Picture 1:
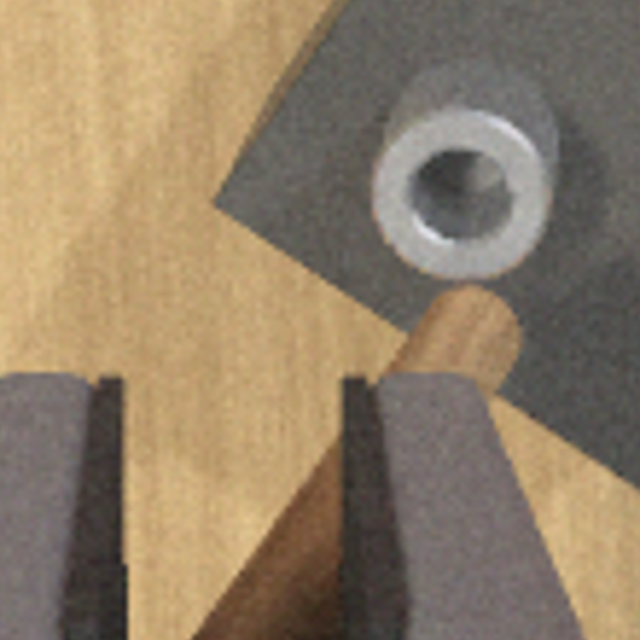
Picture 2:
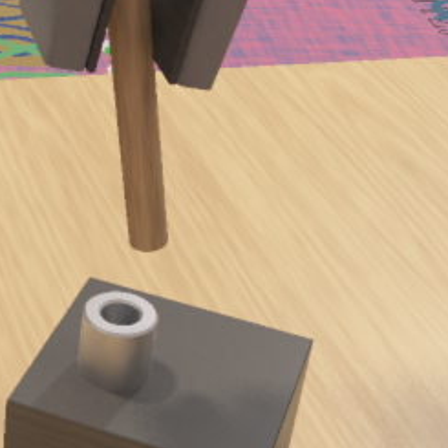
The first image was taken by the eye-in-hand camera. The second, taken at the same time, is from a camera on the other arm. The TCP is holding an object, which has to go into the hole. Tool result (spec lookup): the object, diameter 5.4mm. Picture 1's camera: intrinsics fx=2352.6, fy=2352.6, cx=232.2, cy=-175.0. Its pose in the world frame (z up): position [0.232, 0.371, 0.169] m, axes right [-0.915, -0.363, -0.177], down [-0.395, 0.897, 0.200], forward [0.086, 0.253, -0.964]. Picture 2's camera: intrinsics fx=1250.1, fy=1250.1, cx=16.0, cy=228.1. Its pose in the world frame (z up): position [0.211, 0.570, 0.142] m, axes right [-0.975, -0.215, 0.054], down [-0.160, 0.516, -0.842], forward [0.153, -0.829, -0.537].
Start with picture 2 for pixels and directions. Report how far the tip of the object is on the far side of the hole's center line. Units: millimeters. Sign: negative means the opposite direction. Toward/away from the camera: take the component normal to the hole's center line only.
-1.7
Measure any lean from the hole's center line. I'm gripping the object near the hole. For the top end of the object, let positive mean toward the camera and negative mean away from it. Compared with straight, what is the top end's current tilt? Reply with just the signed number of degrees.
5
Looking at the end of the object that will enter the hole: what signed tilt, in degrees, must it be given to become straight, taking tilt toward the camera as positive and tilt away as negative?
5°
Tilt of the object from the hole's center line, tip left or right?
Right
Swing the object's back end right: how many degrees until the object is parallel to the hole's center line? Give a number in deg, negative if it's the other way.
10
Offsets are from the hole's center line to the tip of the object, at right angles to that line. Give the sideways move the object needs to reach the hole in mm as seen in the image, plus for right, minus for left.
-2.6 mm
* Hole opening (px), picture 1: (459, 197)
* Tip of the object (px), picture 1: (473, 333)
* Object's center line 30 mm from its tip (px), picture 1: (285, 617)
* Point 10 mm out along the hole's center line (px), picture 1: (444, 260)
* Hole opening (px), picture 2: (120, 312)
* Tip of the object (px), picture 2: (148, 240)
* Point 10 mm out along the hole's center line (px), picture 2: (127, 255)
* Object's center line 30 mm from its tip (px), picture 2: (131, 48)
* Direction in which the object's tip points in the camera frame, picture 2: [0.13, 0.80, 0.58]
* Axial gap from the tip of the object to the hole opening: 14.1 mm
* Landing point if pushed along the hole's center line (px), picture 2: (137, 321)
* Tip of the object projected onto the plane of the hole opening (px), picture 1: (491, 238)
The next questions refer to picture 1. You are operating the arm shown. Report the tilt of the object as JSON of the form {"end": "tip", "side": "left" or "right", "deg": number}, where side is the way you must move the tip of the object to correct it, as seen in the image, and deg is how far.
{"end": "tip", "side": "left", "deg": 11}
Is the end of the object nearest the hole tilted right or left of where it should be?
right
